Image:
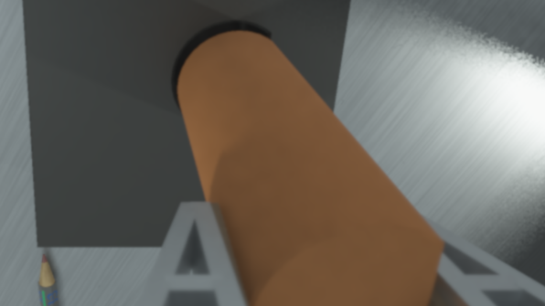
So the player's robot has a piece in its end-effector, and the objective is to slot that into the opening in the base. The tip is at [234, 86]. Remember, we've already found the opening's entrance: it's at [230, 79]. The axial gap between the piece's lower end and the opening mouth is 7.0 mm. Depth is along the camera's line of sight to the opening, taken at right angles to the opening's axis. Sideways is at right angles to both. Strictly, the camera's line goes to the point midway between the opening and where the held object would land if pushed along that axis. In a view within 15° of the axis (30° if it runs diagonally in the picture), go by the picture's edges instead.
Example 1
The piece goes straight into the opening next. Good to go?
Yes. It's lined up and straight, so guide it straight in.
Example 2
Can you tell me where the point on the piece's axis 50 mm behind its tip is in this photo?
[273, 159]
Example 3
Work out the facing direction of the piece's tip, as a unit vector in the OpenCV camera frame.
[0.00, -0.43, 0.91]
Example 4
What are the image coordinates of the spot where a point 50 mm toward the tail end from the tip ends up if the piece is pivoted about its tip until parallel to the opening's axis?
[272, 161]
